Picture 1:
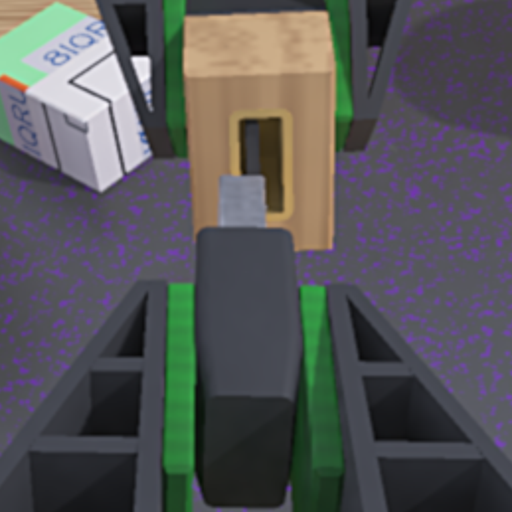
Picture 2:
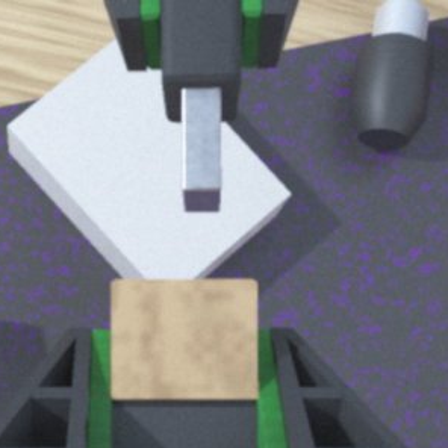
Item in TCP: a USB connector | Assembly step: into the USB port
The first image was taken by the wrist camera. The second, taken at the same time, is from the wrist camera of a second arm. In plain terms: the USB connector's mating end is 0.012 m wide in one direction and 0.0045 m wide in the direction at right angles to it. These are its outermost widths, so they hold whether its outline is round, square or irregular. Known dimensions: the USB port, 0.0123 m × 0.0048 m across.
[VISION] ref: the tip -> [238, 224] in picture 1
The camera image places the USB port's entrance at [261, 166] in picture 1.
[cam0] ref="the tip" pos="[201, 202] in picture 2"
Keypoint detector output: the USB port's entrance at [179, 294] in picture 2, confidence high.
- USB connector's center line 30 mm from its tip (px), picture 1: [245, 420]
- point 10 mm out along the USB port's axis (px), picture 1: [264, 218]
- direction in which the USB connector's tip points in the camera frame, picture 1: [0.00, -0.64, 0.77]
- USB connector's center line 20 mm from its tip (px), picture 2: [201, 37]
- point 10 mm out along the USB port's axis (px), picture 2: [179, 211]
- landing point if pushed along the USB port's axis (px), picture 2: [202, 294]
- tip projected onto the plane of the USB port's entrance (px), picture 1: [237, 166]
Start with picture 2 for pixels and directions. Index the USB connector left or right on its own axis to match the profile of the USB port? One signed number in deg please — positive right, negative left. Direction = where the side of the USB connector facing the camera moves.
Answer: 4.0
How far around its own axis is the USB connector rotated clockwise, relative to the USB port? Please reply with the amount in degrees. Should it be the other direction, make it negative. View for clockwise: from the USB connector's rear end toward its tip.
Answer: 4.0
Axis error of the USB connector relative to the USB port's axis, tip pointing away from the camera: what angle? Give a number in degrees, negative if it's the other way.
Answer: 0.0
